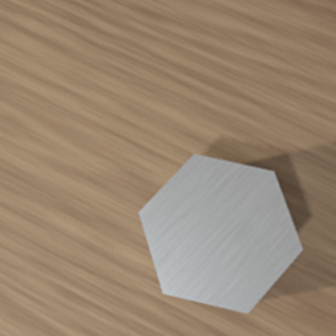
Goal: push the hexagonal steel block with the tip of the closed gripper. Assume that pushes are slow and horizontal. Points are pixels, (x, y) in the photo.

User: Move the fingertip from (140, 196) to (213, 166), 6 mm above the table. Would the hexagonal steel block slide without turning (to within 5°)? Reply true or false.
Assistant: false
